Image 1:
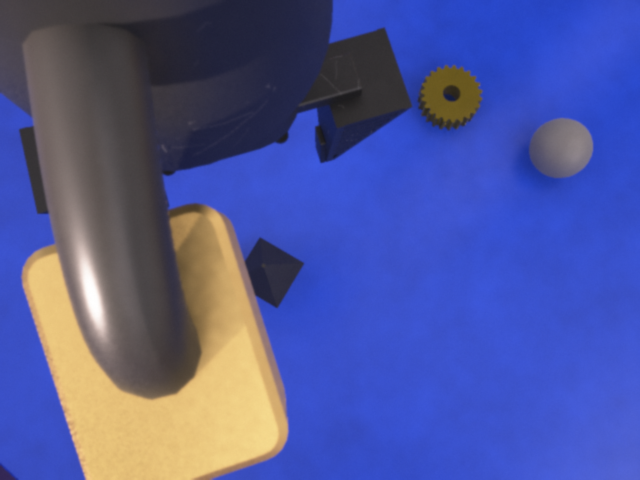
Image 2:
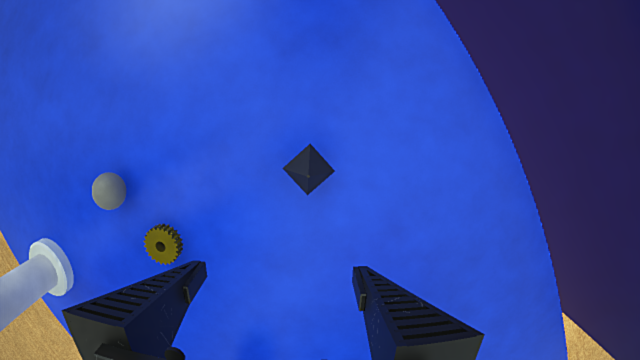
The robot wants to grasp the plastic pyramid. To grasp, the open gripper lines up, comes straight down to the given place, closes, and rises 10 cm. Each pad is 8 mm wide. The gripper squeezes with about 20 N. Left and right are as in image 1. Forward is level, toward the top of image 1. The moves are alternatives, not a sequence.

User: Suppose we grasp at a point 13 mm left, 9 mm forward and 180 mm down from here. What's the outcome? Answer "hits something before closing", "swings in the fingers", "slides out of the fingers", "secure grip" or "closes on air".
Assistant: closes on air

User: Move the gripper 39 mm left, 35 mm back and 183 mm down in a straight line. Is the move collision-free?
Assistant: No
